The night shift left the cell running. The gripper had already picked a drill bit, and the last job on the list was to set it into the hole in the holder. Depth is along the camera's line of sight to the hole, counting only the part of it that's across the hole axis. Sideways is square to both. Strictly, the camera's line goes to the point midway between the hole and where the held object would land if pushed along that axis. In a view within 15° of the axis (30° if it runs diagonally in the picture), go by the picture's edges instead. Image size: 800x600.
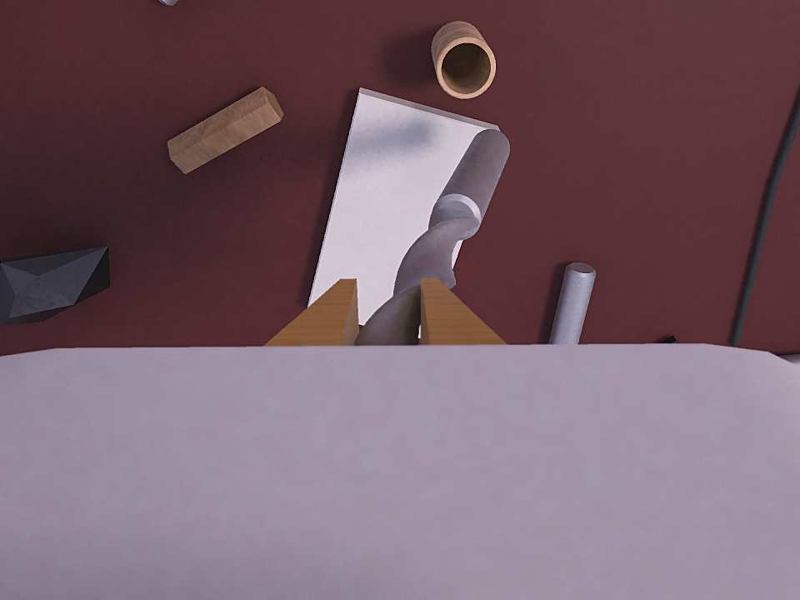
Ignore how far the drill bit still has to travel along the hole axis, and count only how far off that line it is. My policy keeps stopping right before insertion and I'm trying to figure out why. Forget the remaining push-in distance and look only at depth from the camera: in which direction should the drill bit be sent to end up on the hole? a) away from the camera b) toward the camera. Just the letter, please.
b
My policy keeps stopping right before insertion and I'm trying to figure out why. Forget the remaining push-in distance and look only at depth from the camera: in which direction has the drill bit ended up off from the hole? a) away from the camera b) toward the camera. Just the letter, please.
a
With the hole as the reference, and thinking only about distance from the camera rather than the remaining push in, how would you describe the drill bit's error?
Further from the camera than the target
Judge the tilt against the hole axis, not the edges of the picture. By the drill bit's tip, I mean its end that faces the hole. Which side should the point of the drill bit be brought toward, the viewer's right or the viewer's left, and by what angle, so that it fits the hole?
The viewer's left, 14°
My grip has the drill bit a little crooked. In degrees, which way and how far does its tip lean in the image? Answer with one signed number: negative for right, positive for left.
-14°
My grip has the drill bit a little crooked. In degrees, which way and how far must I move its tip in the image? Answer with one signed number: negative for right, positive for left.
14°
